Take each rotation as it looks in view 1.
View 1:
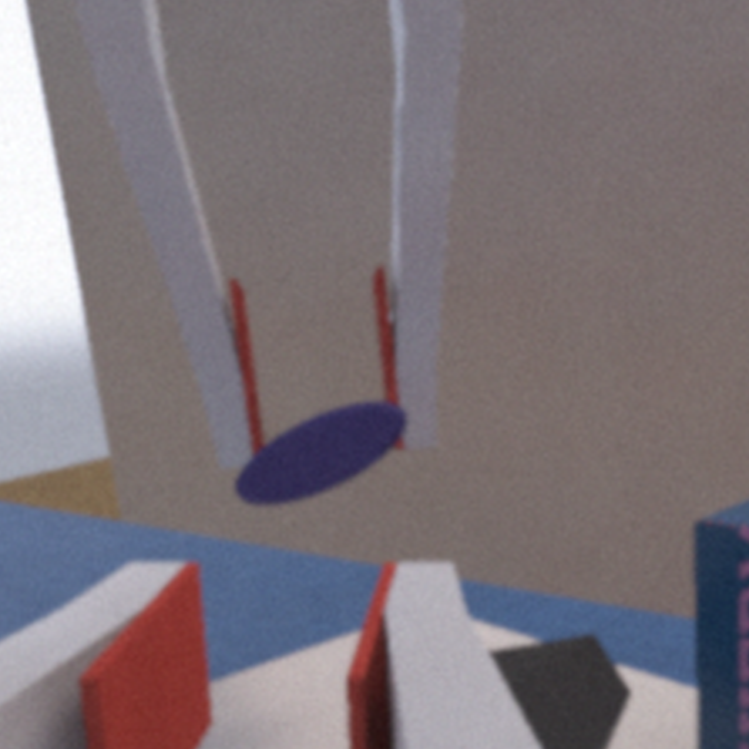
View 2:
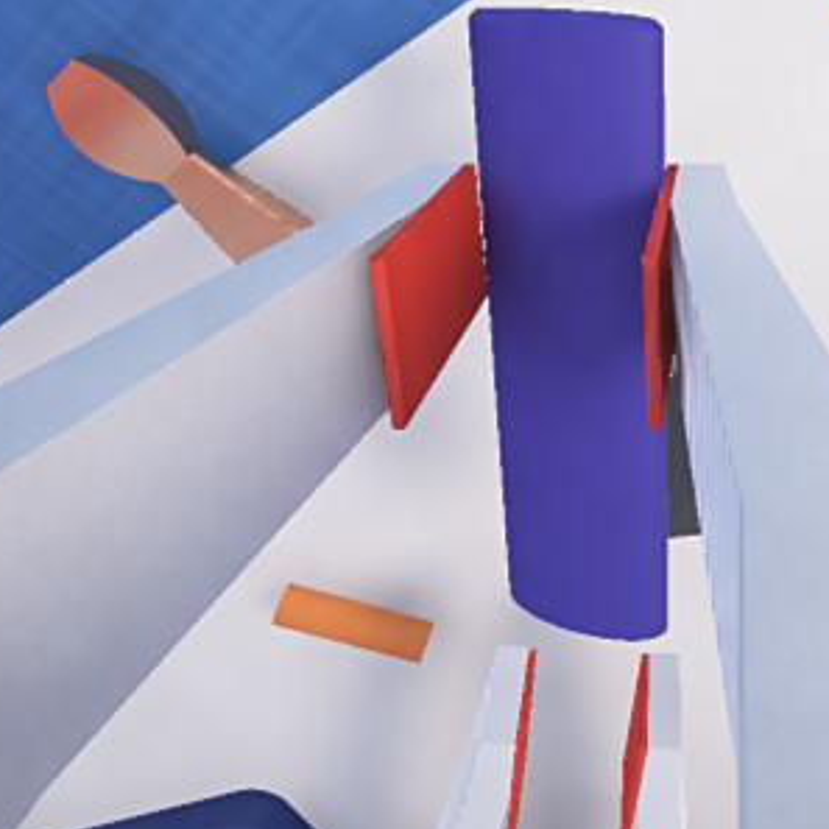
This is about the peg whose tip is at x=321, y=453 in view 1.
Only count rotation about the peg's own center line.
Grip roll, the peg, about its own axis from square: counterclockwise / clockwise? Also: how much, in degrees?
20° counterclockwise
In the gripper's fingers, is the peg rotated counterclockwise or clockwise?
Counterclockwise
